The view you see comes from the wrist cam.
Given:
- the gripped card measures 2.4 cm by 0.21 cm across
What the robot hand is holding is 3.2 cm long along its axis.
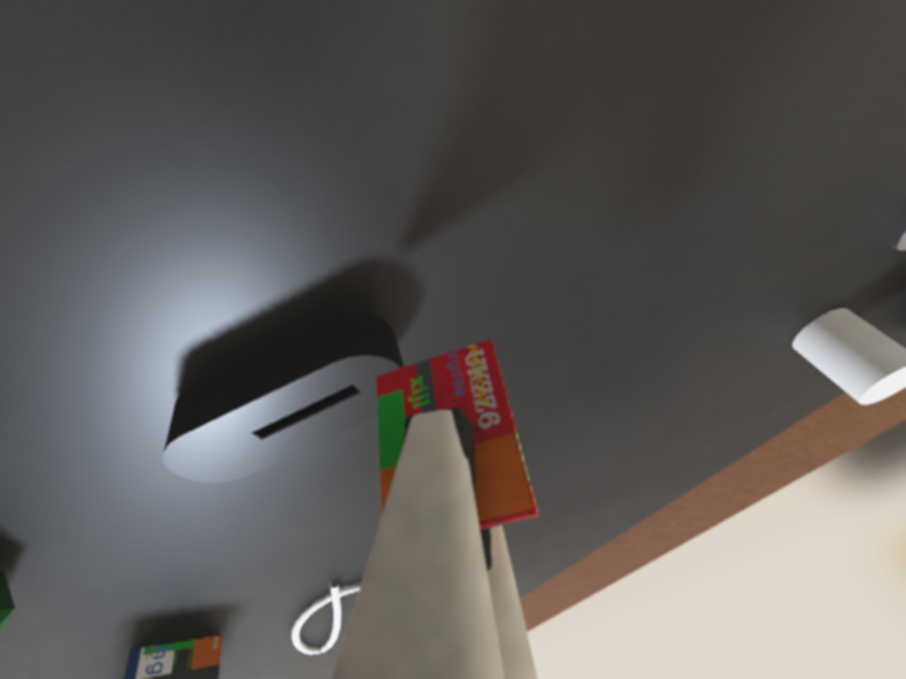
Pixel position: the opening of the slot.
(306, 412)
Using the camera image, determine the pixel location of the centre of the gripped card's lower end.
(433, 360)
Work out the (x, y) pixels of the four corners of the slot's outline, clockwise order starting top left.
(252, 432), (352, 385), (359, 392), (262, 438)
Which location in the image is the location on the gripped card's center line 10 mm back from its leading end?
(440, 404)
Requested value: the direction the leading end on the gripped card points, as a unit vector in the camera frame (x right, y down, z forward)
[-0.13, -0.77, 0.62]
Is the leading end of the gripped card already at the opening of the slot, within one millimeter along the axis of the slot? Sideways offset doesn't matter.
No
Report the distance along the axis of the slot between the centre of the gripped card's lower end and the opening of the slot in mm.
6 mm
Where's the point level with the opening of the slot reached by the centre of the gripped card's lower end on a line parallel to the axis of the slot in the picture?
(426, 339)
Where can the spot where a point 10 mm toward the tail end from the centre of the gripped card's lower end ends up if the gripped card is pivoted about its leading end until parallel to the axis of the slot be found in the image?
(447, 399)
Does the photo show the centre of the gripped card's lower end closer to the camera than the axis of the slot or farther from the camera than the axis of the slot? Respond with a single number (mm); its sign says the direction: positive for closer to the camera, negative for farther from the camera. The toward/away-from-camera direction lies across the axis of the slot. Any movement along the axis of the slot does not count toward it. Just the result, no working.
16
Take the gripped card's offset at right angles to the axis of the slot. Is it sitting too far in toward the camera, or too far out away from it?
Too far in toward the camera
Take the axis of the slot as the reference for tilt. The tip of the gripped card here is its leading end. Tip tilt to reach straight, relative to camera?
7° away from the camera.
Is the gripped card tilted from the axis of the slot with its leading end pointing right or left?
Right
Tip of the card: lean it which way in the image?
Left
